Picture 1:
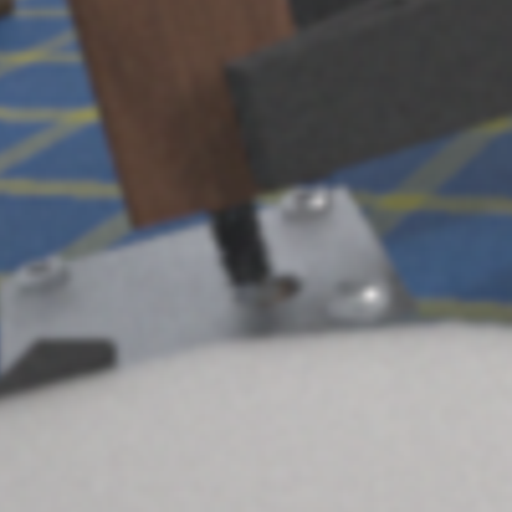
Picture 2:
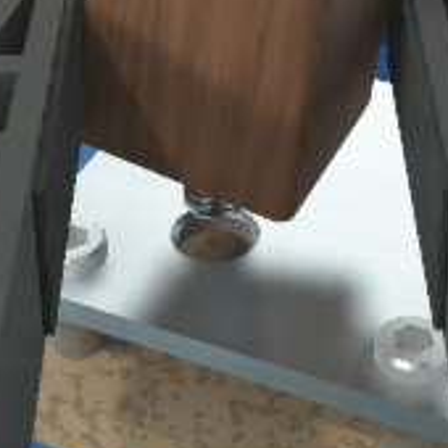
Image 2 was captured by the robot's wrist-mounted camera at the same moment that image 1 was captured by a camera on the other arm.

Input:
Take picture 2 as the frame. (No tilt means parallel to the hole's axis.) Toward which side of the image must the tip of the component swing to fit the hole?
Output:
Right
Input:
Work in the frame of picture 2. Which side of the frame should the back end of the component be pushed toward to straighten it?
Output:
Left
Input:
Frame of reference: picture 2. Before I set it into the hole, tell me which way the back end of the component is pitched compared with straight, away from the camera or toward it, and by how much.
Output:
Toward the camera by 4°
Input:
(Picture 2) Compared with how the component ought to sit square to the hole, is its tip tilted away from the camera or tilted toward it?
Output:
Away from the camera
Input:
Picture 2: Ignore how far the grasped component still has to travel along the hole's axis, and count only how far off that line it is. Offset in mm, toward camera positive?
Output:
-2 mm
